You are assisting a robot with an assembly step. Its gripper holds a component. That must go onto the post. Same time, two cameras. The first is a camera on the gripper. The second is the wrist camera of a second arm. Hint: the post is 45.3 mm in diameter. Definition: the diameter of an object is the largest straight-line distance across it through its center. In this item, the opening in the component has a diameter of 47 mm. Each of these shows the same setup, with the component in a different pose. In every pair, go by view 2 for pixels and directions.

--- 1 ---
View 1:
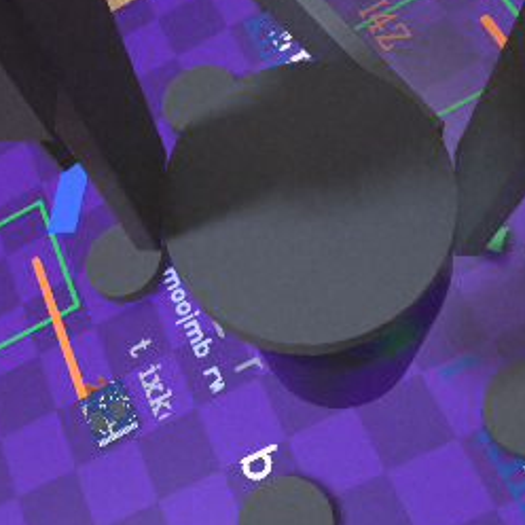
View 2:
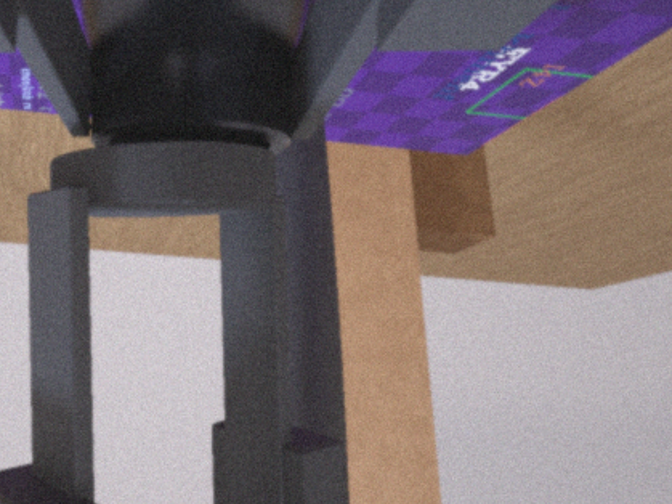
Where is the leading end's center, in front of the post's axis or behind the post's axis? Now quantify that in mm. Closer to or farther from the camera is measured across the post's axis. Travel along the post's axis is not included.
in front, 0.6 mm
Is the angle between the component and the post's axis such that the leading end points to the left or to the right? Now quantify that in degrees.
left, 3°
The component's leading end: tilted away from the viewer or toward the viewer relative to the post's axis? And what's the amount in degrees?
toward, 2°
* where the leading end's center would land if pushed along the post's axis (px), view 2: (161, 146)
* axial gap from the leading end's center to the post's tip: 3.4 mm

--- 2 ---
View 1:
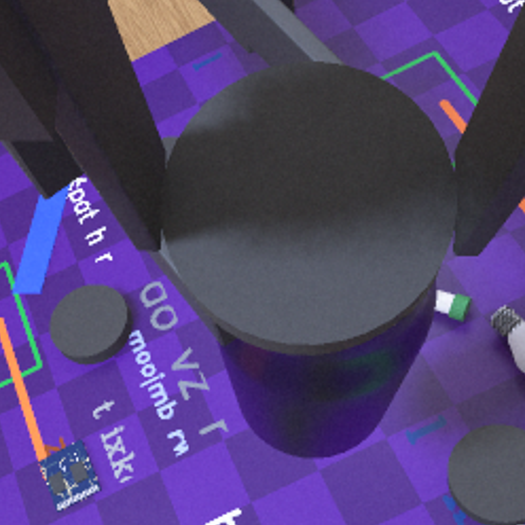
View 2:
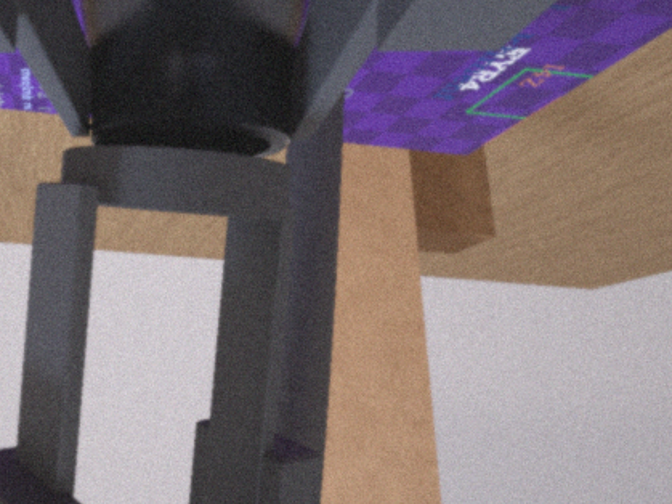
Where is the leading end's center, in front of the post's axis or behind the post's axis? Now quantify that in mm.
in front, 2.5 mm
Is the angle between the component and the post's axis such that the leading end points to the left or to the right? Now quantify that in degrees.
right, 4°
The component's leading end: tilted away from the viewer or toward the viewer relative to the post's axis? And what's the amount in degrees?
toward, 5°
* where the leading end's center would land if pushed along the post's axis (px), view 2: (175, 145)
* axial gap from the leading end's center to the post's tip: 3.6 mm

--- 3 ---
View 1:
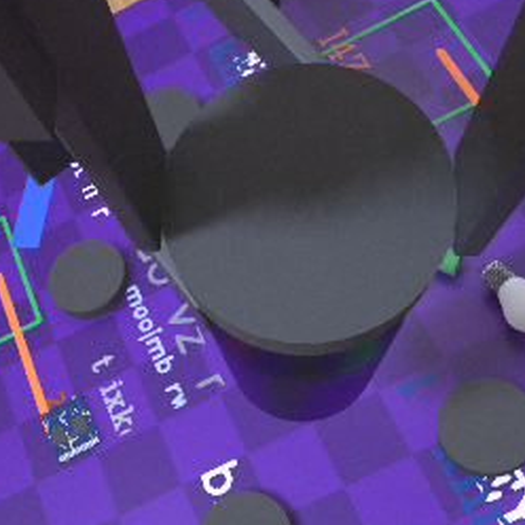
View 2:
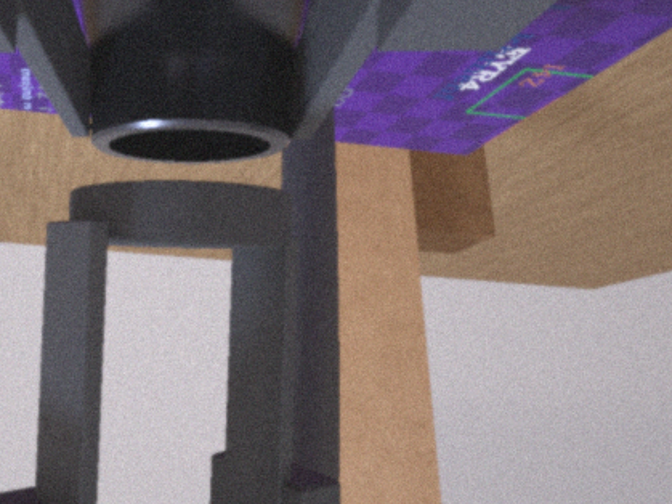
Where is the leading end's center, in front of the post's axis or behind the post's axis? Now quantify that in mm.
behind, 2.4 mm
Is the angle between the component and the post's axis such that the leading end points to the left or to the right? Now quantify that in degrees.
0°
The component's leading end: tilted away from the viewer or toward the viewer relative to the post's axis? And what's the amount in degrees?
0°
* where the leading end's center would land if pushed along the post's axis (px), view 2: (179, 149)
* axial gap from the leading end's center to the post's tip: 10.9 mm

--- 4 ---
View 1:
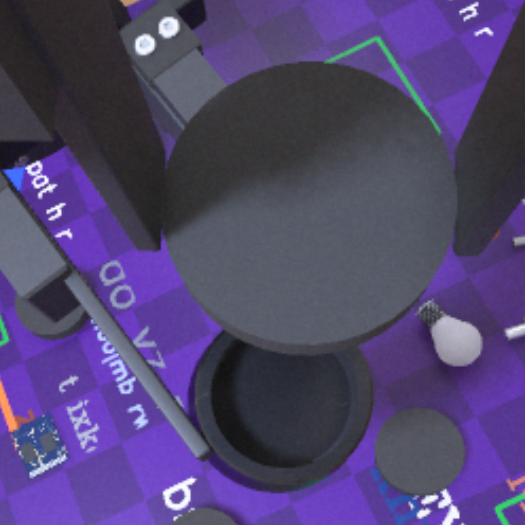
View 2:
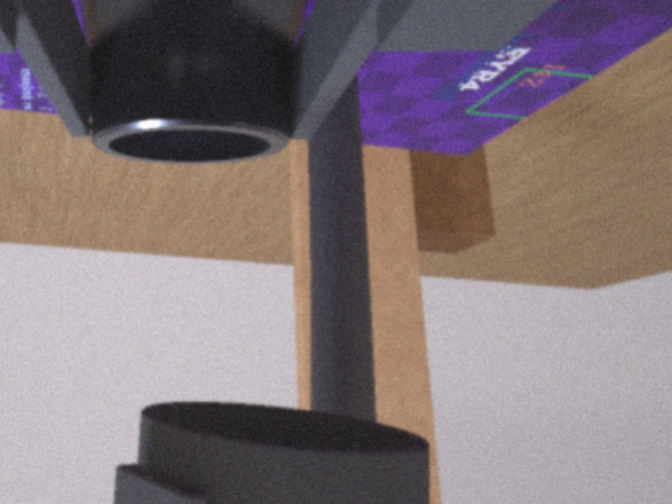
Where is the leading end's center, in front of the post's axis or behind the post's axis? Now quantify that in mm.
in front, 20.9 mm
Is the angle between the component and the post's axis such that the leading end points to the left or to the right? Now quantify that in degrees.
right, 2°
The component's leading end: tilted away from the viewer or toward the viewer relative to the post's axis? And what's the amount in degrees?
away, 5°
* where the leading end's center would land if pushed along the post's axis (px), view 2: (281, 124)
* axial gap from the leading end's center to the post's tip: 56.1 mm

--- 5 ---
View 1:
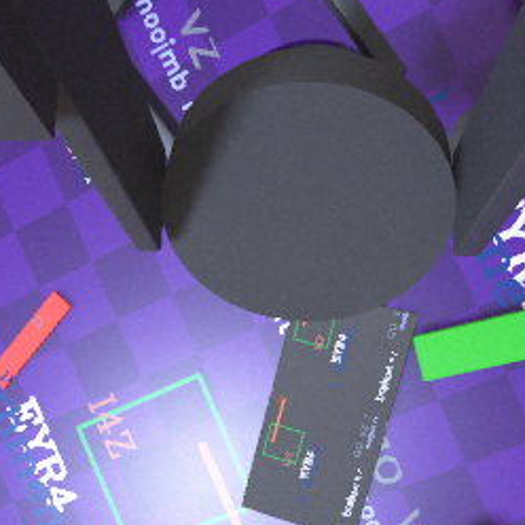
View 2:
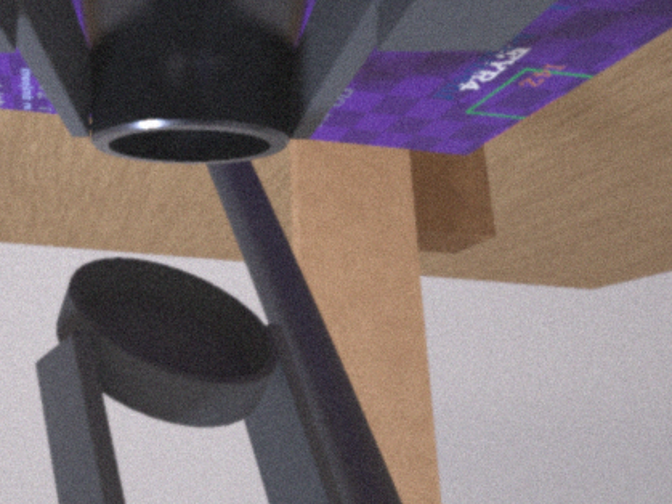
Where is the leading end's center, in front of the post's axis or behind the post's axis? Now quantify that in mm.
behind, 2.7 mm
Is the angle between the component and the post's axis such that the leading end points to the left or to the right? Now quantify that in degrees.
right, 19°
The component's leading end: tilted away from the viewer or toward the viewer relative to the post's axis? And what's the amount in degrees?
toward, 24°
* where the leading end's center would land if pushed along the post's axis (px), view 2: (178, 149)
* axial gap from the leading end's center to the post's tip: 38.0 mm
